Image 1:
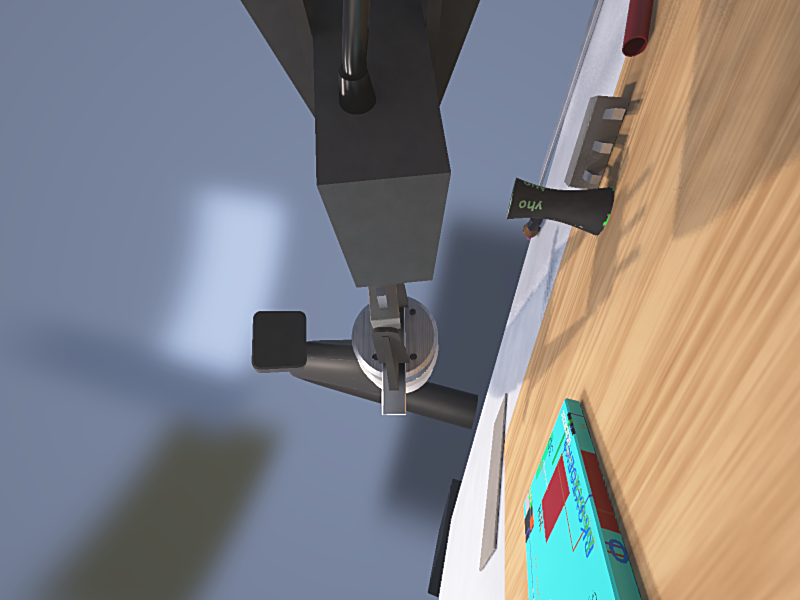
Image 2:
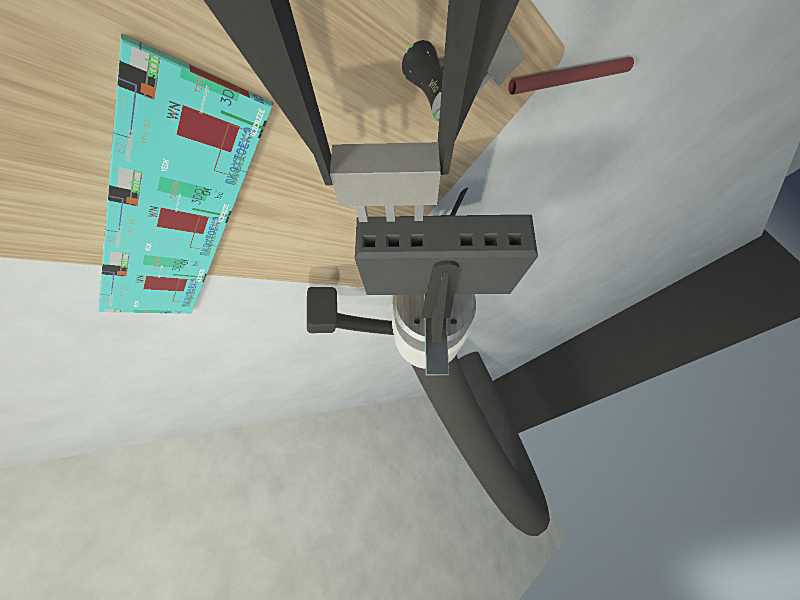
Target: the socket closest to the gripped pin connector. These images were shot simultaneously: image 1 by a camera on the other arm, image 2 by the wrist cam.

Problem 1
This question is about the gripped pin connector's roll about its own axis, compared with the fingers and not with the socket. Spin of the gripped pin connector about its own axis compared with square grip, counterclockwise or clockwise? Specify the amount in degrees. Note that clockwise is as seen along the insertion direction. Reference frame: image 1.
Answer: 5° clockwise

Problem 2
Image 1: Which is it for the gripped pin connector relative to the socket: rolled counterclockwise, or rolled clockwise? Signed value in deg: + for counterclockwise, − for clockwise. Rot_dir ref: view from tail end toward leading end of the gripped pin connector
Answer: 0

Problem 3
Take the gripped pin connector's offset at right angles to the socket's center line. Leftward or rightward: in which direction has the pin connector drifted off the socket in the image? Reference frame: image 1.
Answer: Leftward

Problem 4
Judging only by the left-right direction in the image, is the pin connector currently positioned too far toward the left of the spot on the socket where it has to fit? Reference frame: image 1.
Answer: Yes

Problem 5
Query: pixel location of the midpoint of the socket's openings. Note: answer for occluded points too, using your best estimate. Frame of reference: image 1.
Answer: (379, 235)

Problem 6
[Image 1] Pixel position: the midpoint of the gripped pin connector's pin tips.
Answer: (378, 264)

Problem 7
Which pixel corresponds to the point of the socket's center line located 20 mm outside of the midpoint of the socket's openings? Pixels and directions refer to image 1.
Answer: (383, 261)

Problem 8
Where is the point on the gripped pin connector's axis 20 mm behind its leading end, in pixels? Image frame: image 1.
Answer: (382, 283)

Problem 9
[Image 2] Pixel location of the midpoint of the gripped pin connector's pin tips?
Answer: (391, 217)

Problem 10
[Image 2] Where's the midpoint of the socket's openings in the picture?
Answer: (393, 240)

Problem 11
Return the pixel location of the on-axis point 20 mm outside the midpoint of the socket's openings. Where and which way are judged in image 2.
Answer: (391, 217)

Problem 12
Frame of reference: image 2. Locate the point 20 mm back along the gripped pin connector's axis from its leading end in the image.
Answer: (387, 187)

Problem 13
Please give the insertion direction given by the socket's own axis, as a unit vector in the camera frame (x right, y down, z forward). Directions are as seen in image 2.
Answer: [0.03, 0.33, 0.94]

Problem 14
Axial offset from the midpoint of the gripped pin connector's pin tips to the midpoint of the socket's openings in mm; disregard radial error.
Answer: 22.5 mm

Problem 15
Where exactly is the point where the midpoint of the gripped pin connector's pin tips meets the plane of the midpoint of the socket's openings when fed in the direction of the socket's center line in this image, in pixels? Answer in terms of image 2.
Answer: (393, 244)

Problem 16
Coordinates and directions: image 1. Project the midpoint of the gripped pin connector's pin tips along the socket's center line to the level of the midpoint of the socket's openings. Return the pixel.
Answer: (373, 235)
